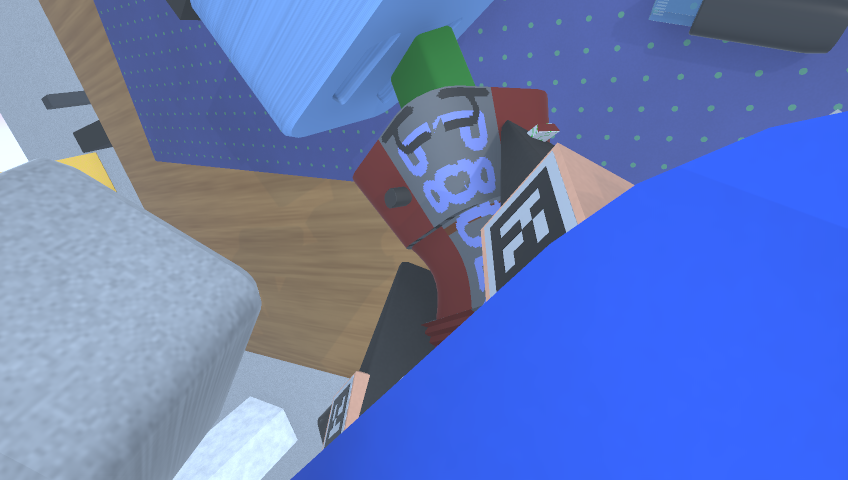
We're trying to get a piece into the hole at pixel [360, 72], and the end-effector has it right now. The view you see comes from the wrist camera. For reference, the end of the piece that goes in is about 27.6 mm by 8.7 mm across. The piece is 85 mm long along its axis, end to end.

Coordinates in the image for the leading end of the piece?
(414, 58)

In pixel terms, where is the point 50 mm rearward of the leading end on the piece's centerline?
(474, 216)

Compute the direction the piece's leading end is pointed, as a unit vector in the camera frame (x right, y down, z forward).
[-0.33, -0.93, 0.18]

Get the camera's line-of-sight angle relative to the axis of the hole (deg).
69 degrees

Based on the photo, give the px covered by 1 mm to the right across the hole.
3.8

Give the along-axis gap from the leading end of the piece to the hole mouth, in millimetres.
2.1 mm

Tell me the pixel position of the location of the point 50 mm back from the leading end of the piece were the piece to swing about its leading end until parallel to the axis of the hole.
(511, 199)

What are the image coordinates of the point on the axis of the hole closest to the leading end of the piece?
(364, 79)

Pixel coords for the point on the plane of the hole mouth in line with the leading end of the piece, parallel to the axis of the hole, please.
(410, 52)

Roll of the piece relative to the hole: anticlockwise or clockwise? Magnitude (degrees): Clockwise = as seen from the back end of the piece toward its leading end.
Anticlockwise, 14 degrees

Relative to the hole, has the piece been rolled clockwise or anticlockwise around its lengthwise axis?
Anticlockwise

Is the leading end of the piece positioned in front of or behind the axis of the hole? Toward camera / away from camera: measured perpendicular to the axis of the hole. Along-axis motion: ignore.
Behind

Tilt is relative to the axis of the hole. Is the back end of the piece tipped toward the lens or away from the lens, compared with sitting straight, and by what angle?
Toward the lens, 16°

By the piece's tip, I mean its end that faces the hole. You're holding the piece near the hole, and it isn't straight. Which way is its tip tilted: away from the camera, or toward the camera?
away

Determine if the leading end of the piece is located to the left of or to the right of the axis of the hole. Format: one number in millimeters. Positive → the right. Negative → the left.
+14.4

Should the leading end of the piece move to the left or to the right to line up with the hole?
Left

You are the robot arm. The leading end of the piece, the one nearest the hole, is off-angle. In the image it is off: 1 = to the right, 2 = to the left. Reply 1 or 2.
1
